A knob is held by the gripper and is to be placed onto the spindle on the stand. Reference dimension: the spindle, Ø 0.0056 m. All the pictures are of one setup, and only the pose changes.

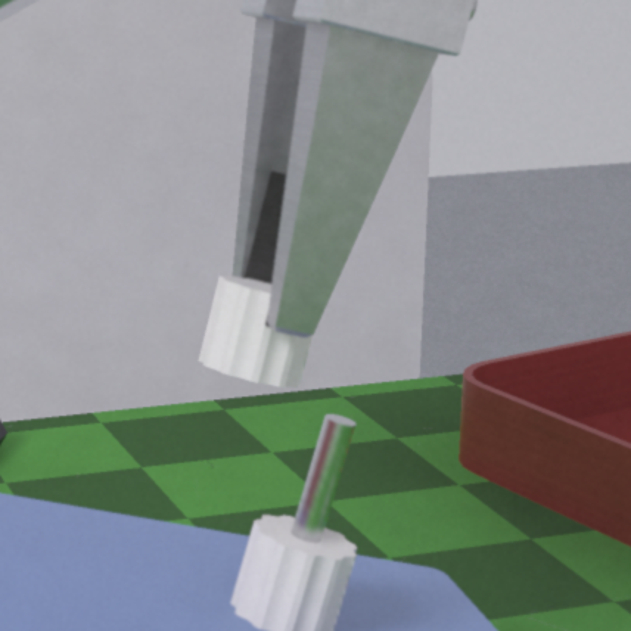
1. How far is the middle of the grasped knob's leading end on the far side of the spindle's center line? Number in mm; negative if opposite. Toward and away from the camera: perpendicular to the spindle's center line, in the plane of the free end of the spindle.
10.2

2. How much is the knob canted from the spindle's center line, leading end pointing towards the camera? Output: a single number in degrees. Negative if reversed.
5

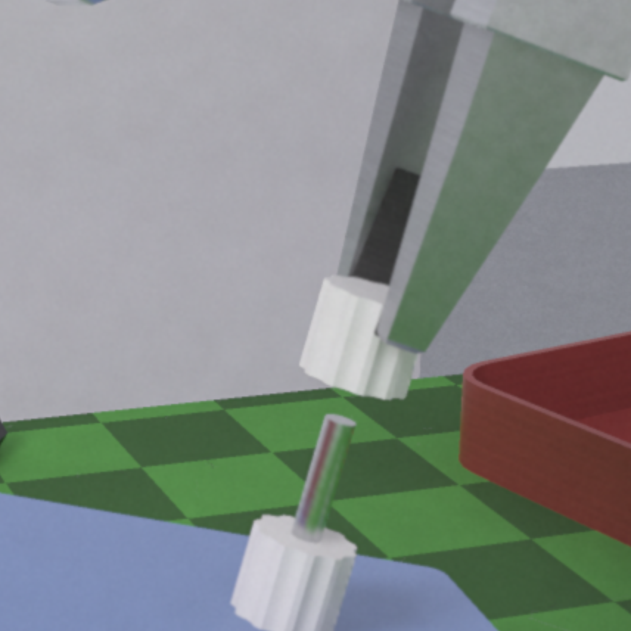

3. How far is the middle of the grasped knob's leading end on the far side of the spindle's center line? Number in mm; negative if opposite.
-4.0

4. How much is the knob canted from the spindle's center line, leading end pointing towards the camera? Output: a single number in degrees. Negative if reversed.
0

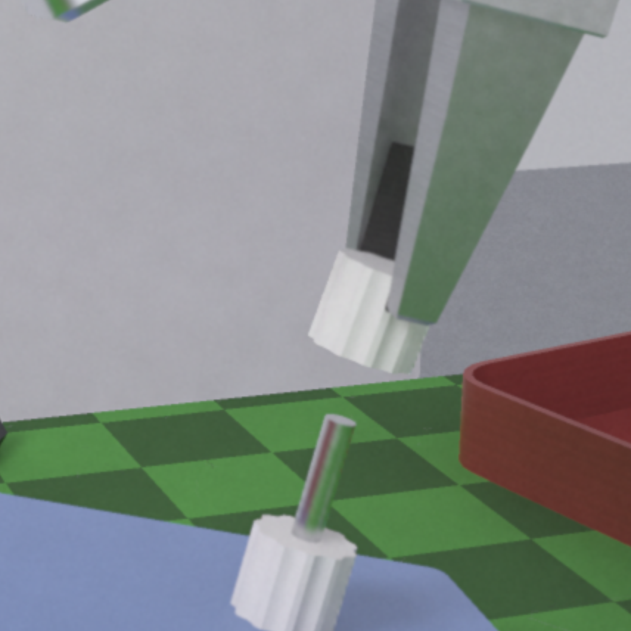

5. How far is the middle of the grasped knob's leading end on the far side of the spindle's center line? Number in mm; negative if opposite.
0.0

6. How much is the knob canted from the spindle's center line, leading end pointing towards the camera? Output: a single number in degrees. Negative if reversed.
1

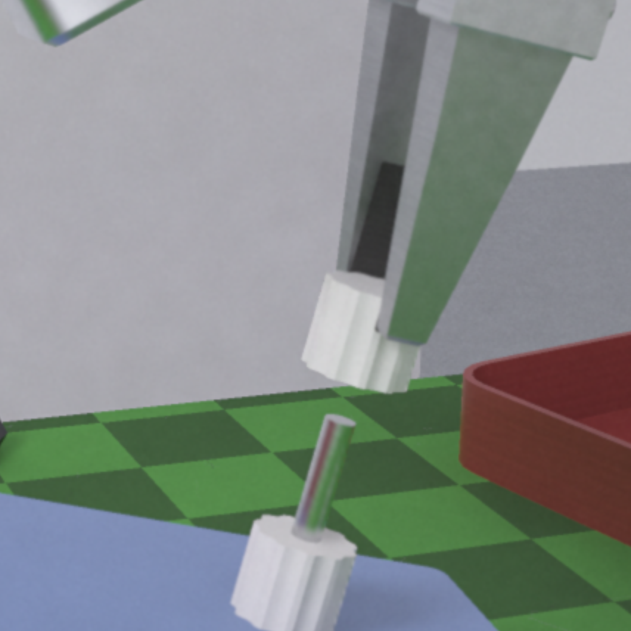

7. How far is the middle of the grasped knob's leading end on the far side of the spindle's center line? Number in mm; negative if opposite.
0.0

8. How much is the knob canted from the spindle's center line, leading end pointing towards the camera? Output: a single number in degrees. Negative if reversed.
0
